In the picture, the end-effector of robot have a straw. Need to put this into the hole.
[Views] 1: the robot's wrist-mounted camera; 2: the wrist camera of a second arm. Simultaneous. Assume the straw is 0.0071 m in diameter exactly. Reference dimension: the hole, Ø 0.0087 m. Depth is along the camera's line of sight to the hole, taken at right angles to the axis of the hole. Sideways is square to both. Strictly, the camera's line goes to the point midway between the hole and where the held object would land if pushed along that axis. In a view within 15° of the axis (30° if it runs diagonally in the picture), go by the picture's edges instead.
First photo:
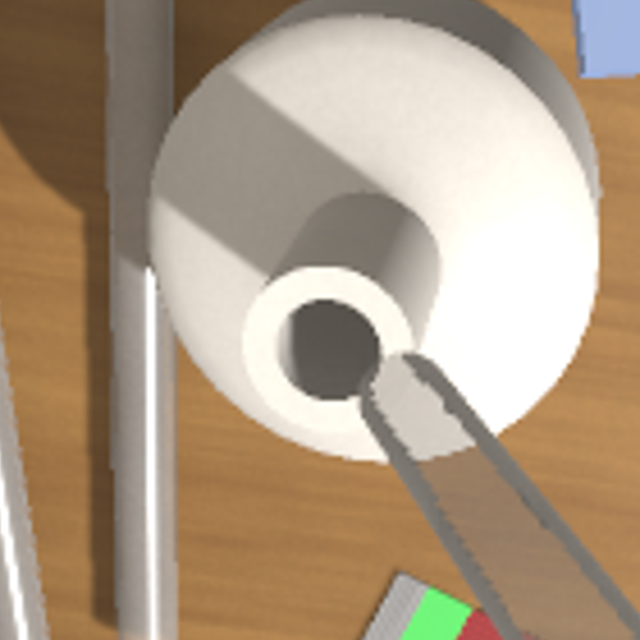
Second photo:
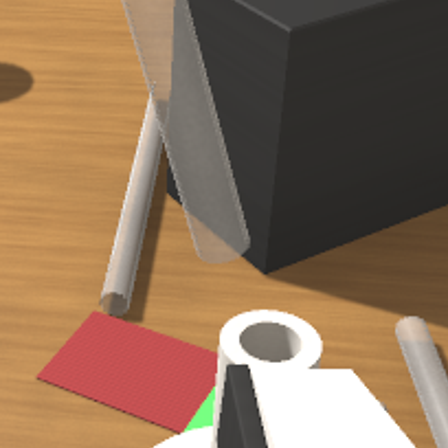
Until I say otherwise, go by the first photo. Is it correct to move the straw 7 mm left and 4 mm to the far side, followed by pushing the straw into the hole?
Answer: No. Tilt the straw's back end 14° left and 7° to the far side, pivoting on its tip. Then make that move, and slide it straight in.
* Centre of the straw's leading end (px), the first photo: [404, 397]
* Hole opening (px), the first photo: [328, 350]
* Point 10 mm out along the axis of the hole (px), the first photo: [313, 384]
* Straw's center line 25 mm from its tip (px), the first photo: [477, 498]
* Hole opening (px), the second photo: [270, 341]
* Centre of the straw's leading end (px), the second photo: [222, 246]
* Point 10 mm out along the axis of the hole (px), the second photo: [276, 285]
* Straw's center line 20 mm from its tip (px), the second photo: [187, 119]
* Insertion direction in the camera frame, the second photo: [0.04, 0.81, 0.58]
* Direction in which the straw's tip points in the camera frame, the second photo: [0.31, 0.77, 0.56]
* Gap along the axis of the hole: 17 mm
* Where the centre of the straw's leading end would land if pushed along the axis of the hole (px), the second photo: [215, 347]
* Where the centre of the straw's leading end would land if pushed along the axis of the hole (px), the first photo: [423, 337]
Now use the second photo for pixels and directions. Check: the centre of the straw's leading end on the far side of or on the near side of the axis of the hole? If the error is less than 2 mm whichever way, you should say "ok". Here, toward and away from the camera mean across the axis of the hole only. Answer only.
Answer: Near side
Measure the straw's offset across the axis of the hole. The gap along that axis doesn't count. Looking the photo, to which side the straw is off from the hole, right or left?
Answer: Left
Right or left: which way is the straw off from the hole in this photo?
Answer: It's off to the left.
